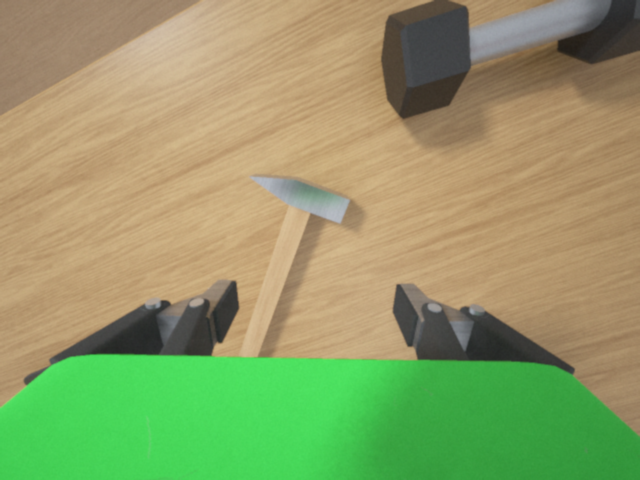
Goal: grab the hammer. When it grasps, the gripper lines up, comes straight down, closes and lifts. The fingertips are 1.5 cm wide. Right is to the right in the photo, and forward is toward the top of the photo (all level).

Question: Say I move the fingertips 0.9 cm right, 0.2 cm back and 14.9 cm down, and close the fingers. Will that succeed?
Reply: No.

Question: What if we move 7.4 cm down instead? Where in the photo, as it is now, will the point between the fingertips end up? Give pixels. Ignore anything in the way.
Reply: (317, 237)

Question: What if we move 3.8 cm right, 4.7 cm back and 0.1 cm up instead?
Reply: (391, 376)
